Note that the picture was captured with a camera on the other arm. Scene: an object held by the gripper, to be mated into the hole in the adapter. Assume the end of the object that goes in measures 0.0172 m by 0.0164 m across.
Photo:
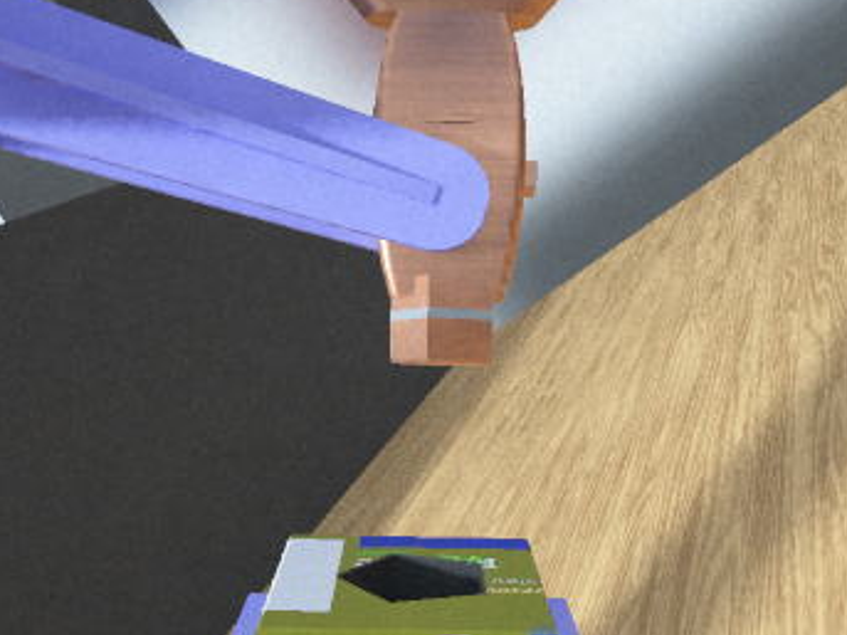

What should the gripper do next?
Tilt the object's tail end 10° to the near side, pivoting on its tip. Turn it 2° counterclockwise, as seen from its tail end. Shift the object 3.4 mm left and 44.7 mm to the near side. Then slide it straight in.
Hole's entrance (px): [417, 576]
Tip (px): [445, 364]
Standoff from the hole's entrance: 21.4 mm
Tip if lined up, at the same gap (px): [420, 413]
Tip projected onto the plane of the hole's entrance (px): [442, 492]
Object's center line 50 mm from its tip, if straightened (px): [454, 40]
